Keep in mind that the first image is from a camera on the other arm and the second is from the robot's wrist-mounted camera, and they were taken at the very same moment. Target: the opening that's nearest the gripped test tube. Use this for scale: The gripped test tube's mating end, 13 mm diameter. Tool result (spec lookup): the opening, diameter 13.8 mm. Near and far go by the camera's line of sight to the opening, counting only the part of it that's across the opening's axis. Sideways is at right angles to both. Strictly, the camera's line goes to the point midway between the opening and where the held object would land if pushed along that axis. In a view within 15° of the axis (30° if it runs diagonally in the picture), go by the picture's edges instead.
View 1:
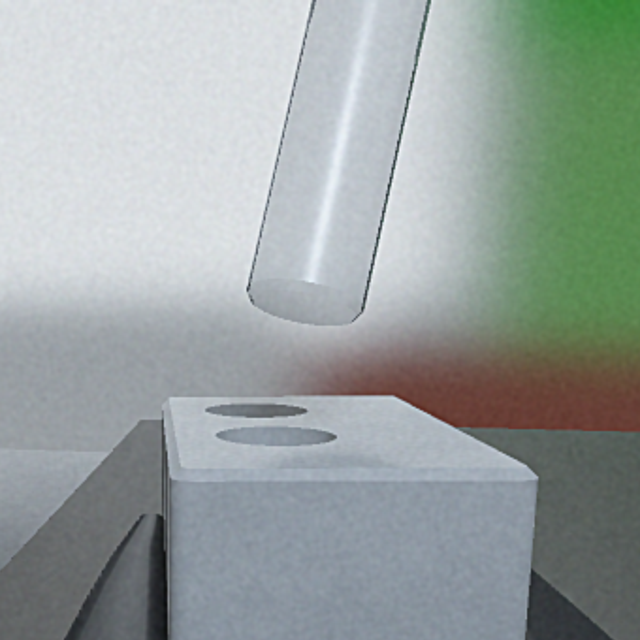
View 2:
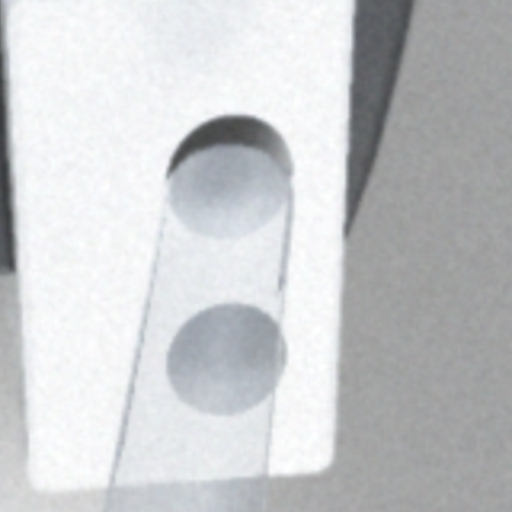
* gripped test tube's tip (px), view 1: (302, 308)
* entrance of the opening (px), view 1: (275, 435)
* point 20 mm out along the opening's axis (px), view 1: (280, 258)
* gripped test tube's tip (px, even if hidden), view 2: (229, 196)
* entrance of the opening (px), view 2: (229, 177)
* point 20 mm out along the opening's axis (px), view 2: (262, 233)
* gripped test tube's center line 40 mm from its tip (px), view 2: (190, 462)
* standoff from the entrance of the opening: 14.5 mm
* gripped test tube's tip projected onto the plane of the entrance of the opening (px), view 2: (207, 158)
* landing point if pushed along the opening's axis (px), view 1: (298, 438)
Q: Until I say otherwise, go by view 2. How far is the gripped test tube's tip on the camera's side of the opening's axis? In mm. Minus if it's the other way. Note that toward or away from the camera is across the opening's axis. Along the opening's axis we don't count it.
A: 3.1
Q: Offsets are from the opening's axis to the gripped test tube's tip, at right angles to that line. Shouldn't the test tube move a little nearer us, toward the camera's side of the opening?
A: No
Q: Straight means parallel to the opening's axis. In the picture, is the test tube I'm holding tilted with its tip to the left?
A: No
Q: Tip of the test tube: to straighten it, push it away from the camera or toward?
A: Away
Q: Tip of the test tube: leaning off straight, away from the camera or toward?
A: Toward
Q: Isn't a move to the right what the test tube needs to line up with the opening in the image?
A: Yes
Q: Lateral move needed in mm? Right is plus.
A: 0.9 mm
